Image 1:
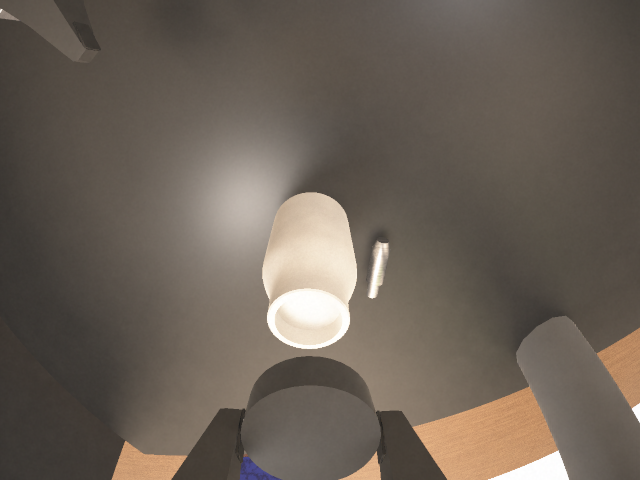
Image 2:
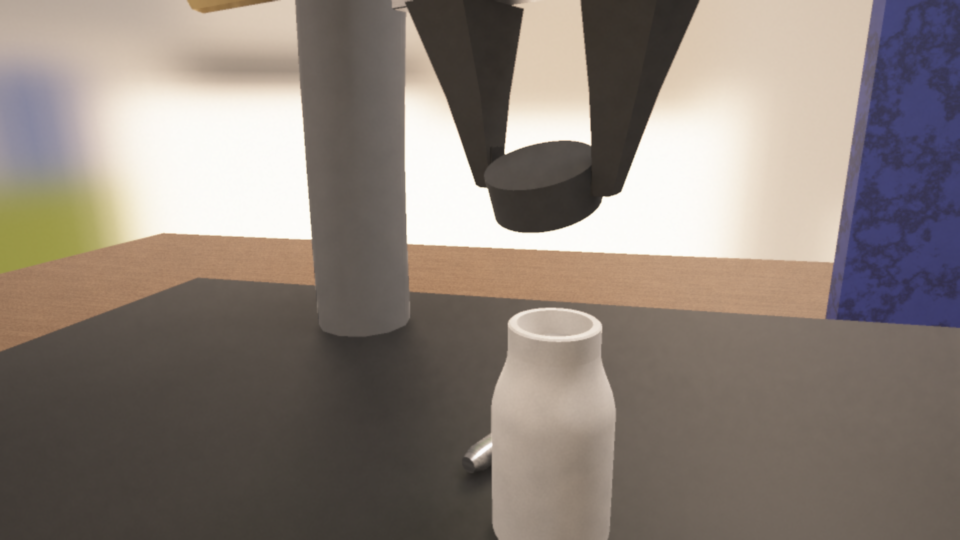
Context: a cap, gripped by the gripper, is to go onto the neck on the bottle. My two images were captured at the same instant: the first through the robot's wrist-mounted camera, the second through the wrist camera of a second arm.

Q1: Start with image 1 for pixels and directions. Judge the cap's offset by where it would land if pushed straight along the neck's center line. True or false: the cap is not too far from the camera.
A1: True
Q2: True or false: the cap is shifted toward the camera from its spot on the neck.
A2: True
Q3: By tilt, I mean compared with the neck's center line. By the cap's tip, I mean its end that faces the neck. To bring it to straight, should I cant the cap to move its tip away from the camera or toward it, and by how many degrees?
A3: Tip toward the camera, 21°
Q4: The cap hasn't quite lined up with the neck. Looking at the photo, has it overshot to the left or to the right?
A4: It has overshot to the right.
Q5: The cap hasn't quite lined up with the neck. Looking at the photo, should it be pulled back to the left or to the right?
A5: It should be pulled back to the left.
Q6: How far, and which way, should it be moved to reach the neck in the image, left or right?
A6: 1 mm left
